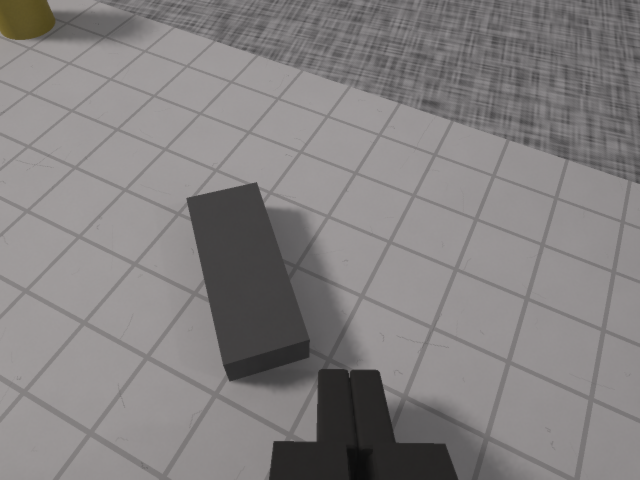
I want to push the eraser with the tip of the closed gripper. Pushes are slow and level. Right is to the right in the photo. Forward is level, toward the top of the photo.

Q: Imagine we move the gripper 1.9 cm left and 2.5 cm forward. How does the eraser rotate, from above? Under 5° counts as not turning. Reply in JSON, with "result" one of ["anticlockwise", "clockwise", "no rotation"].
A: {"result": "no rotation"}

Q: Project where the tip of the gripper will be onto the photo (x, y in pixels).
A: (278, 314)
